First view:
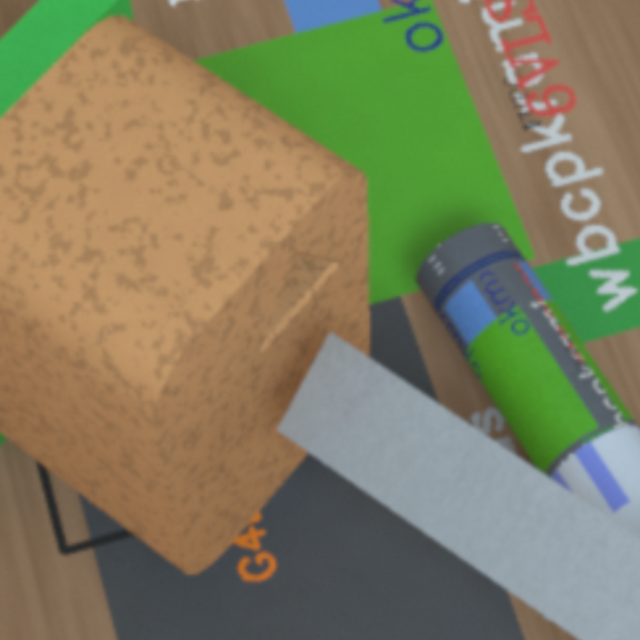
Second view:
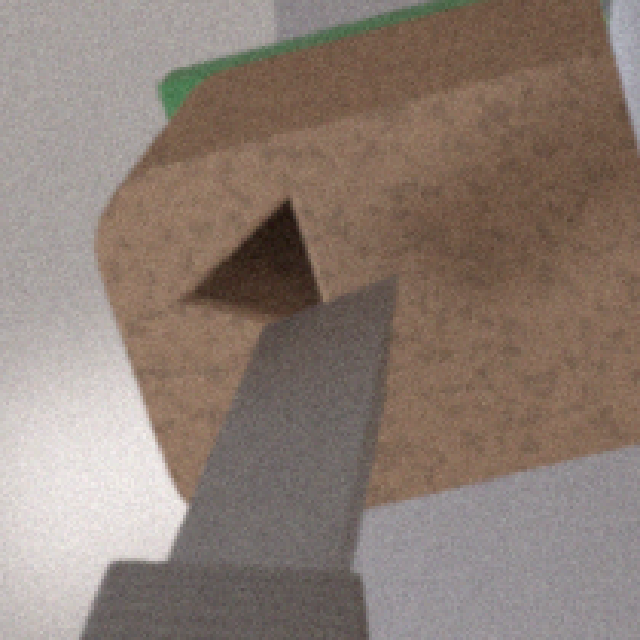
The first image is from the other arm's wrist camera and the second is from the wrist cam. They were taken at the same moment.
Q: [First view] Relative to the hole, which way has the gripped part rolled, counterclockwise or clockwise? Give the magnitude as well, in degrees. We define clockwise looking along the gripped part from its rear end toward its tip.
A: clockwise, 22 degrees
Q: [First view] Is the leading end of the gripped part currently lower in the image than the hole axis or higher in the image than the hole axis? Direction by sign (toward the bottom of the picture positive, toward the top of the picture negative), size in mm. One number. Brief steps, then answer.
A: Tip at [316, 377], hole at [299, 290]
Gap along the axis ≈ 8.1 mm
Pushed straight in, it lands at [274, 348]
Its miss has a component of 62.1 px toward the bottom of the picture
Scale that way ≈ 6.7 px/mm
Offset = 62.1 / 6.7 = 9.3 mm
Answer: 9.3
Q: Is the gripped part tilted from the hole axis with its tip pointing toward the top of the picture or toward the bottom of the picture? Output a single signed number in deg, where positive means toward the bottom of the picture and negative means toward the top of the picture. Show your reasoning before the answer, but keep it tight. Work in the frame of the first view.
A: Tip at [316, 377]
50 mm back along its center line: [597, 568]
If it were straight, that would be at [594, 573]
The difference has a component of 5.9 px toward the top of the picture
At about 7.08 px/mm, that's 5.9 / 7.08 = 0.8 mm
Its rear end leans asin(0.8 / 50) = 1° that way, so its tip points toward the bottom of the picture
Answer: 1
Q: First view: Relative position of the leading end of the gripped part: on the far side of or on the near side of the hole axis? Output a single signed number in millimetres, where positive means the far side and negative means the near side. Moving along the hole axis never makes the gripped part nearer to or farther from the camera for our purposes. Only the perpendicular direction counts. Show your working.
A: The first view: tip at [316, 377], hole at [299, 290]
The second view: tip at [348, 337], hole at [269, 276]
Let g be the gap along the axis, d the offset away from the first view's camera, and s the offset downward in the first view
s ≈ 9.3 mm
In the first view it looks 9.5 mm out along the axis: 0.95 g + 0.31 d = 9.5
In the second view it looks 3.1 mm out along the axis: 0.41 g - 0.78 d + 0.48 s = 3.1
Solving: g = 8.0 mm, d = 6.0 mm
Answer: 6.0
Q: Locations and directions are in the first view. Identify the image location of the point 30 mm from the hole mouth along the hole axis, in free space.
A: [463, 402]
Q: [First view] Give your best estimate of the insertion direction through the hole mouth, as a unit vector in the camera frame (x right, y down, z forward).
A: [-0.78, -0.52, 0.36]
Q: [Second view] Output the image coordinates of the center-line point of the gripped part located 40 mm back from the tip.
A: [296, 522]
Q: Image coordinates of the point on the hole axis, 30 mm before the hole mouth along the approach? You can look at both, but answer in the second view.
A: [222, 392]
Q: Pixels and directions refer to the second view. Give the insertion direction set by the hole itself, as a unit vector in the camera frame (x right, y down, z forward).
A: [0.03, -0.19, 0.98]
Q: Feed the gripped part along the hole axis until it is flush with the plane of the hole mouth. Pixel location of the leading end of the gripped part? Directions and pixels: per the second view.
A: [355, 308]
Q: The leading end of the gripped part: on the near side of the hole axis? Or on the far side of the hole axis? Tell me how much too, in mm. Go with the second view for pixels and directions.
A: far side, 0.6 mm
